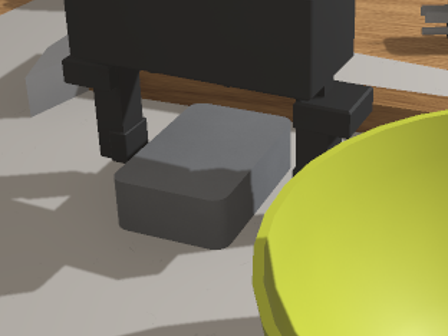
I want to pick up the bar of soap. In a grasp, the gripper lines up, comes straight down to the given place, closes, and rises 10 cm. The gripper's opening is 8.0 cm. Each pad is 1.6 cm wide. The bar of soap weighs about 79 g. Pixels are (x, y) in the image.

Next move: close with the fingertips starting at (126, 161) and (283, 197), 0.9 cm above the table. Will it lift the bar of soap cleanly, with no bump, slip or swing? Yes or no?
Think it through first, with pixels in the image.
Way in: clear.
The fingers overlap it by 1.5 cm from their tips.
Width at the pads: 5.2 cm
Once gripped, the pads press on it head-on.
Weight: about 79 g
Center of mass: (208, 170), 0.3 cm horizontally from the middle of where it's gripped
The pads can hold that.
Answer: Yes
